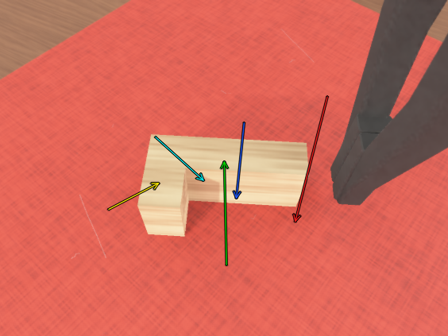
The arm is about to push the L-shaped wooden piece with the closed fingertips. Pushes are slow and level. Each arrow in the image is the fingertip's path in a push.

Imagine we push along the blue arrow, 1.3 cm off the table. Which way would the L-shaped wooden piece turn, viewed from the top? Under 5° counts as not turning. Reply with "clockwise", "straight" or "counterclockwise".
clockwise
